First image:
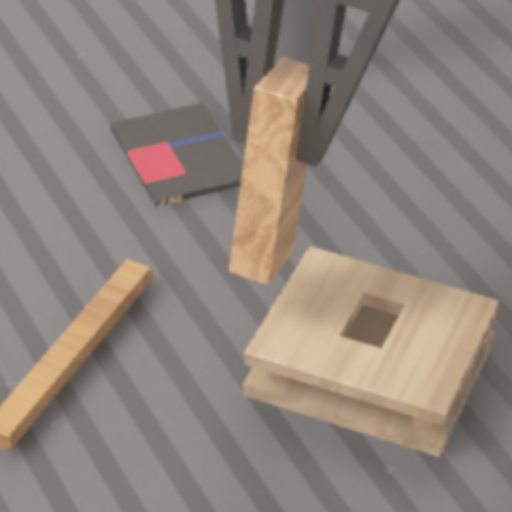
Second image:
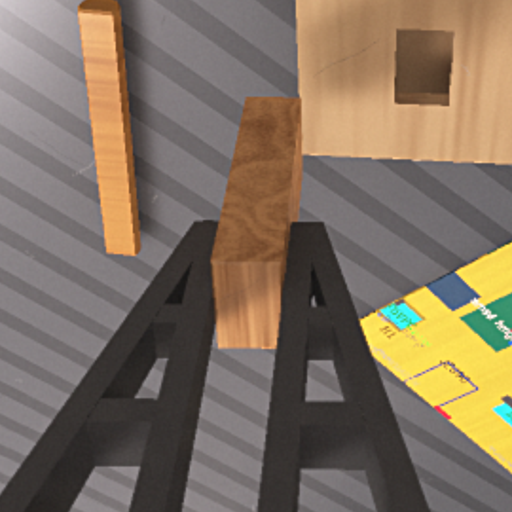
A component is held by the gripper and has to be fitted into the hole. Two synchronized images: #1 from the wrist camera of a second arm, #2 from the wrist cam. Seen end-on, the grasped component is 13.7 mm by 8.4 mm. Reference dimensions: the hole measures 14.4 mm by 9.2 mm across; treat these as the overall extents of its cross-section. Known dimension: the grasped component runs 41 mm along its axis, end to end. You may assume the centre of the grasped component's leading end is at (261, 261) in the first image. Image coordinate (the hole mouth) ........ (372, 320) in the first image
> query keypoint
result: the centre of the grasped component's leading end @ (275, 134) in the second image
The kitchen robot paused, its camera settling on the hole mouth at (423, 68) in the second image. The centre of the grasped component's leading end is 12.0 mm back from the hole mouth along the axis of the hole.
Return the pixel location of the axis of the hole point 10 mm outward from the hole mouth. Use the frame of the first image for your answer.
(376, 283)
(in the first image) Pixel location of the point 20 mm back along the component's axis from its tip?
(274, 177)
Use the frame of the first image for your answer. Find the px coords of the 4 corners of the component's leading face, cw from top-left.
(254, 238), (292, 251), (267, 285), (228, 272)
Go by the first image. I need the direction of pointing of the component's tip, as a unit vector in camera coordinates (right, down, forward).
[-0.12, 0.73, 0.67]
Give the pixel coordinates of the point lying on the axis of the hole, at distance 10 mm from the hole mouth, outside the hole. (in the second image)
(422, 104)
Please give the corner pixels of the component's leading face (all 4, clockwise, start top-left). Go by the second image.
(246, 95), (301, 96), (302, 171), (250, 171)
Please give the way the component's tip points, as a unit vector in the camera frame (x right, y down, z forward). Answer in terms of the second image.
[0.01, -0.54, 0.84]
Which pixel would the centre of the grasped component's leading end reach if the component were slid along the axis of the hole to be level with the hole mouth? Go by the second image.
(284, 90)
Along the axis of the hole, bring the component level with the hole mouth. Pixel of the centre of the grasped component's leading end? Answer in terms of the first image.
(259, 306)
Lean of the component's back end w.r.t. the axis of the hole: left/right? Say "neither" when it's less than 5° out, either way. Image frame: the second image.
neither
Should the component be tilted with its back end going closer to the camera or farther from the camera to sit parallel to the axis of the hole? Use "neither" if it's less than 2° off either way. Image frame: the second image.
farther
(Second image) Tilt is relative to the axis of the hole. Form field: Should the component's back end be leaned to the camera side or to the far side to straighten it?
The back end should be leaned 7° to the far side.
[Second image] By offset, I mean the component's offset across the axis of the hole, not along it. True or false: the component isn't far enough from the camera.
False
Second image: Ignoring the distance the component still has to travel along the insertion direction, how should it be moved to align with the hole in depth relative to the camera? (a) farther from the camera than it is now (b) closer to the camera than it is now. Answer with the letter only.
b
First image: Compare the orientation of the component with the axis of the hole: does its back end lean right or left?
right
